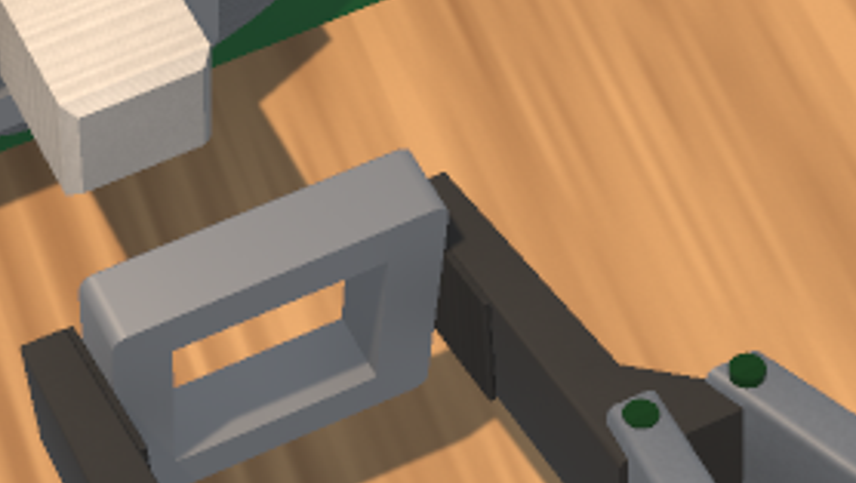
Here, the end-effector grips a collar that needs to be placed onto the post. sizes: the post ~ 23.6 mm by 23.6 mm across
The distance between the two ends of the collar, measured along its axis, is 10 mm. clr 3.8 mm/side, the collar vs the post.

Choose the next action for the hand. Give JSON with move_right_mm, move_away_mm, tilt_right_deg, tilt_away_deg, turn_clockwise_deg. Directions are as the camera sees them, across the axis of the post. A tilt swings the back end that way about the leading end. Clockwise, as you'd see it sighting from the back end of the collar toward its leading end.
{"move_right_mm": -0.4, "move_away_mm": 2.5, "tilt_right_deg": 0, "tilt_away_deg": 0, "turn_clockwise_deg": 0}
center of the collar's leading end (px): (243, 303)
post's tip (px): (142, 132)
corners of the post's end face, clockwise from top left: (78, 118), (203, 68), (204, 144), (83, 193)
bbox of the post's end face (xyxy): [78, 68, 204, 193]
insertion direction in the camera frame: [-0.39, -0.73, 0.56]
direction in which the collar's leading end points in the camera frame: [-0.39, -0.73, 0.56]
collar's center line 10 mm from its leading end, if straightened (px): (277, 361)
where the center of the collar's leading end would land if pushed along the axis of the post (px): (140, 122)
